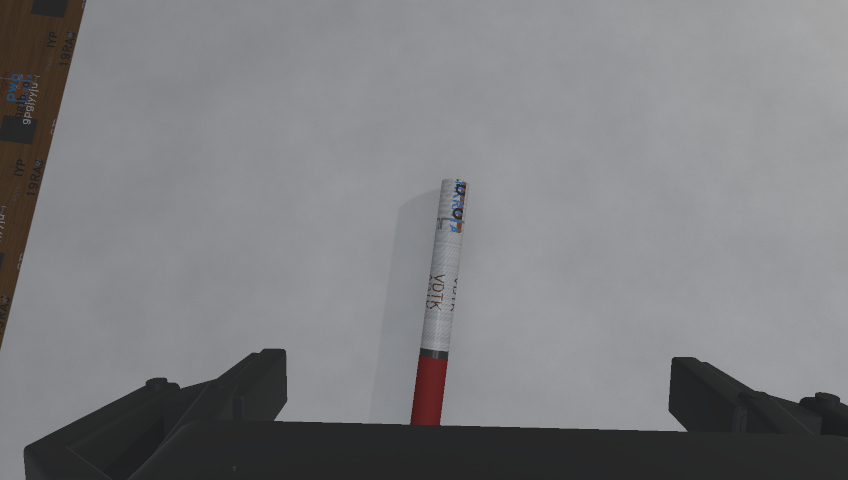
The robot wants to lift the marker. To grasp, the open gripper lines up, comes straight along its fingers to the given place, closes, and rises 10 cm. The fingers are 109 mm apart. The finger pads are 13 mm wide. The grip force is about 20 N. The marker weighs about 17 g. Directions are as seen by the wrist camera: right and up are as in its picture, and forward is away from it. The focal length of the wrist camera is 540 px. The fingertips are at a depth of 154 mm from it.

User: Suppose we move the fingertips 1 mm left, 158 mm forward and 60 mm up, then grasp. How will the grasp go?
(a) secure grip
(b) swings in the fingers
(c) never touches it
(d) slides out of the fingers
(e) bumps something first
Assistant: a
